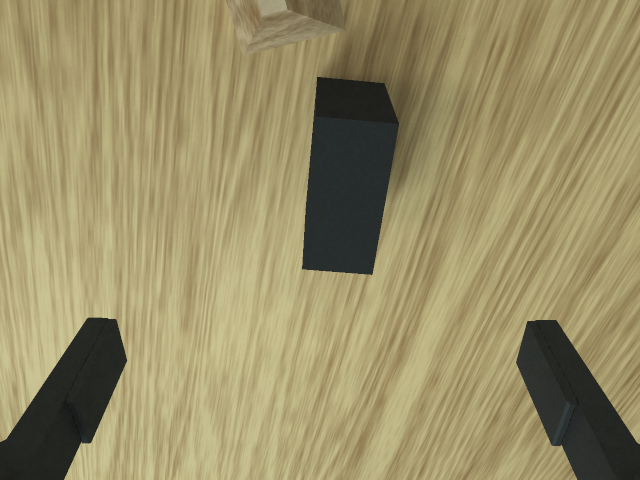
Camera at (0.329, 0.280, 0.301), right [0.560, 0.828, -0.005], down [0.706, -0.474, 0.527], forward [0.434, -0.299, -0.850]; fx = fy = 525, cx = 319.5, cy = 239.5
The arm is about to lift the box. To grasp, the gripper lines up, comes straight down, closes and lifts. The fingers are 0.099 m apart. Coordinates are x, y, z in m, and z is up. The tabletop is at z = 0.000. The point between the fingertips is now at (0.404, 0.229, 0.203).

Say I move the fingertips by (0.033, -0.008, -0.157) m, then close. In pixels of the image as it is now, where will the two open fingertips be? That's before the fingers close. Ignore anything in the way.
(251, 183) and (436, 183)

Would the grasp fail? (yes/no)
no
